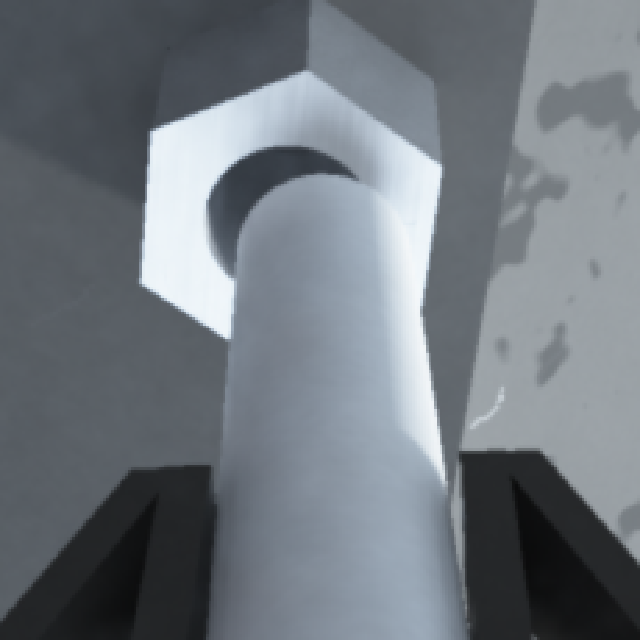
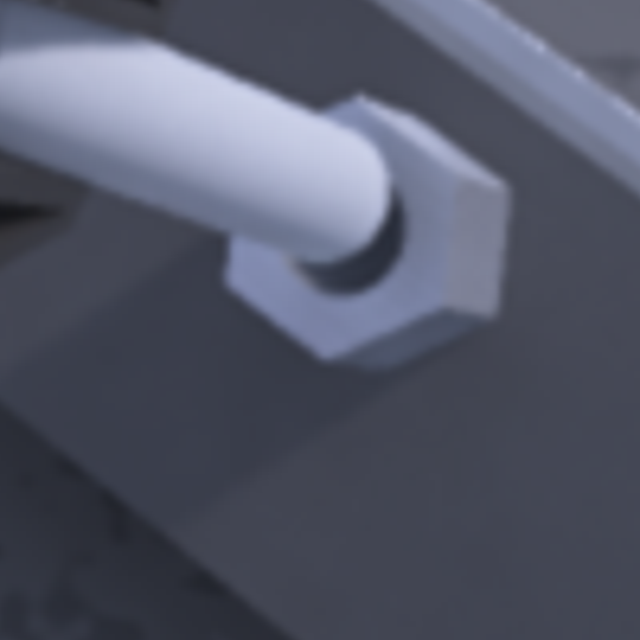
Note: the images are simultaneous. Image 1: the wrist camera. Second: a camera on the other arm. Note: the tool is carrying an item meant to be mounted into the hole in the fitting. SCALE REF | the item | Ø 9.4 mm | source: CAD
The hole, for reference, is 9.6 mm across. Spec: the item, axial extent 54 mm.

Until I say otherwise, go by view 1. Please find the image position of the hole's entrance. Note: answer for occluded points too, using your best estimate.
(289, 225)

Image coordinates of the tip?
(324, 258)

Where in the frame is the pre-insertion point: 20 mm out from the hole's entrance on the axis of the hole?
(280, 400)

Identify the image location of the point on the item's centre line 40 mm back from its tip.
(336, 596)

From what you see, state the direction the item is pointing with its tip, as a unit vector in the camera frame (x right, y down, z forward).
[-0.10, -0.44, 0.89]

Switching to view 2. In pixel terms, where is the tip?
(324, 194)

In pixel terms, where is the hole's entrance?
(341, 229)

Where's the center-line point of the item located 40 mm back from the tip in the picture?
(48, 83)

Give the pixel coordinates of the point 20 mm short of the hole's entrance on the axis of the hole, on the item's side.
(243, 204)

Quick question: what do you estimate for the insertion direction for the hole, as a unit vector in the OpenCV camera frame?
[0.37, 0.10, 0.92]

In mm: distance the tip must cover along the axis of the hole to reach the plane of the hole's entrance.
5 mm

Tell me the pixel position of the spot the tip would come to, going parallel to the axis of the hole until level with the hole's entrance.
(348, 201)

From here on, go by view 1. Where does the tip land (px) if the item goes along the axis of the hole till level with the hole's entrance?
(324, 218)

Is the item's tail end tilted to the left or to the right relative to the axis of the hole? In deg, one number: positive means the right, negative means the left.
1

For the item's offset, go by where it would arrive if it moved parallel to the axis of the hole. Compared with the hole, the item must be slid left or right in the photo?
Left

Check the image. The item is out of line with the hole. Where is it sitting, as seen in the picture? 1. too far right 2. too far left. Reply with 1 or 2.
1

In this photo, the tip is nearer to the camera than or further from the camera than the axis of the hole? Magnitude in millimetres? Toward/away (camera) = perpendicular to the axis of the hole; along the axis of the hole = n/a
Nearer, 1 mm

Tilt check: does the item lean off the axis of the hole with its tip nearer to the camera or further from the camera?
Further

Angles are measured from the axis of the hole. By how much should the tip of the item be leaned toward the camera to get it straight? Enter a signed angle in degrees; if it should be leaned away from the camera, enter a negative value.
7°
